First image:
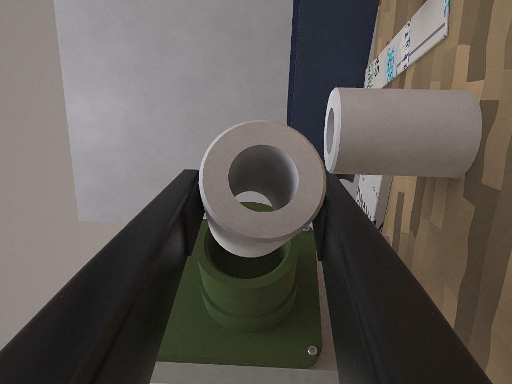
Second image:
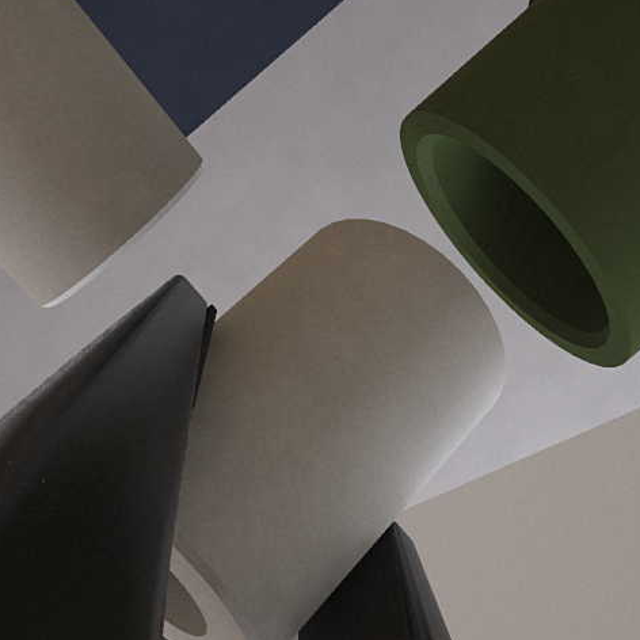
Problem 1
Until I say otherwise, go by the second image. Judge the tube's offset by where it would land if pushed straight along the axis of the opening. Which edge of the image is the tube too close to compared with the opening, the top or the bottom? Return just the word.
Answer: top
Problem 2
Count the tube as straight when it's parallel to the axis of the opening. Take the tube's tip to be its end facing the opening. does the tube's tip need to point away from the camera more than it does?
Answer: no
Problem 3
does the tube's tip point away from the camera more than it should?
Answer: yes
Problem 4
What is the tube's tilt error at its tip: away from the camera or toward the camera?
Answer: The tip is off by 28° away from the camera.
